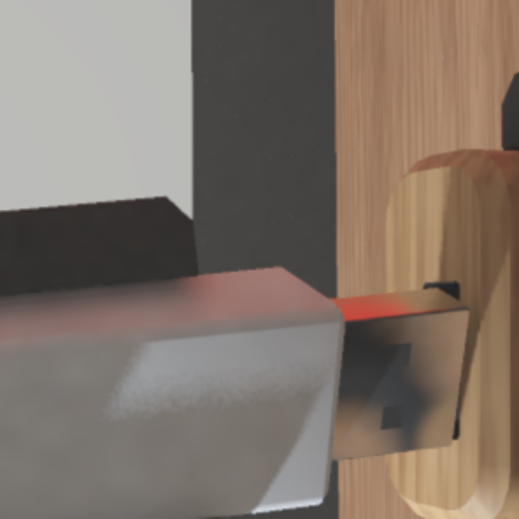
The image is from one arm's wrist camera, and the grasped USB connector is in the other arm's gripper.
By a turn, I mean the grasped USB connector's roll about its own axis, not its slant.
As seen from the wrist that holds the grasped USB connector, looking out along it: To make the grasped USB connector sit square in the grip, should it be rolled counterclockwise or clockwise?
Counterclockwise

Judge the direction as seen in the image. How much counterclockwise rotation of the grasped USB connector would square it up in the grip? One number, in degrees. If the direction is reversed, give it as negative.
22

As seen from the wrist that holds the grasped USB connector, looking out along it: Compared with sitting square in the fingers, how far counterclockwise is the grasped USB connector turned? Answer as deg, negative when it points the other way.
-22
